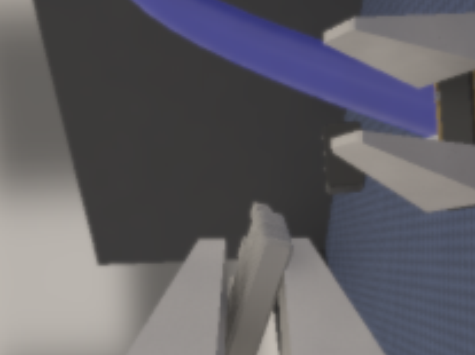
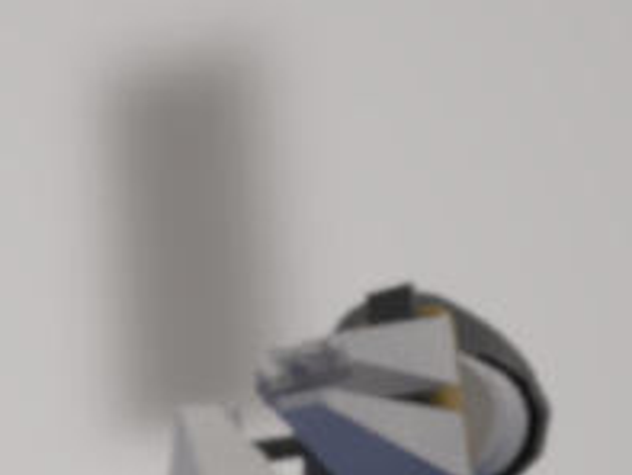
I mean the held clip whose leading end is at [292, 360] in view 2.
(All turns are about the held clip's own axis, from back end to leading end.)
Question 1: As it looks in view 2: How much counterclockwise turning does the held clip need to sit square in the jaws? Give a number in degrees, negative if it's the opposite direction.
-17.2
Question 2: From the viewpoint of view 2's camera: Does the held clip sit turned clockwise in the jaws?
No
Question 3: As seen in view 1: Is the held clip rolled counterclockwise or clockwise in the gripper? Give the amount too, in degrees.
17.2 degrees clockwise
